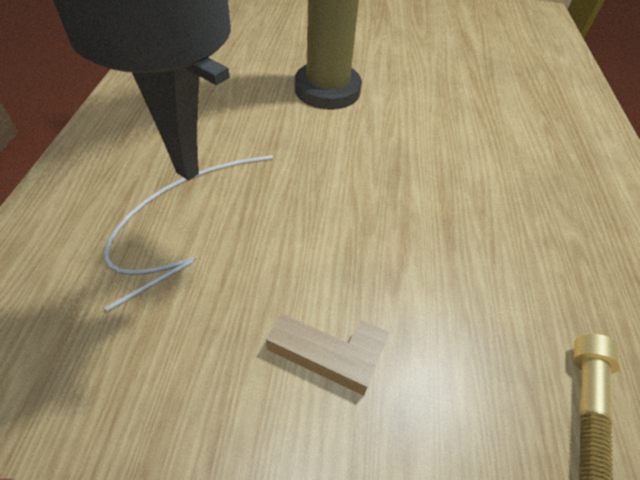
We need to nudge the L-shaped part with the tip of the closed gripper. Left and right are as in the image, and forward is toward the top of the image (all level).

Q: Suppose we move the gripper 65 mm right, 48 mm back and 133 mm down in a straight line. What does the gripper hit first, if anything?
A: The L-shaped part
